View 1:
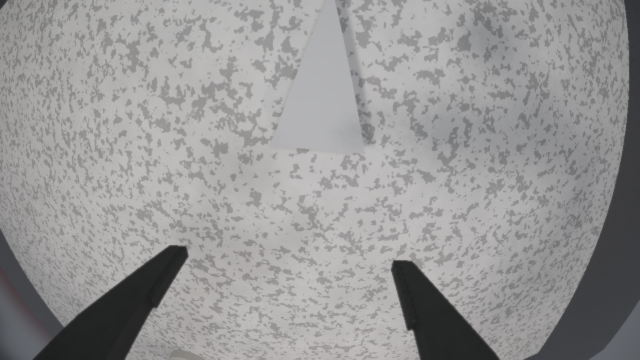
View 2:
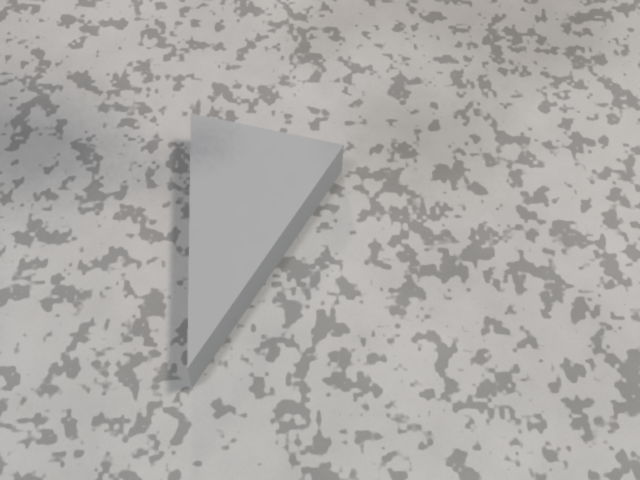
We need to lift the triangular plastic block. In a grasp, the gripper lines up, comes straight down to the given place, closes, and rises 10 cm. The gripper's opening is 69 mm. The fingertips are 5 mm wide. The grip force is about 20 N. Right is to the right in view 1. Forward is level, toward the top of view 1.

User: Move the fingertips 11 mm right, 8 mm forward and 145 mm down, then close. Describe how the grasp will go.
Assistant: A finger hits the triangular plastic block on the way in.
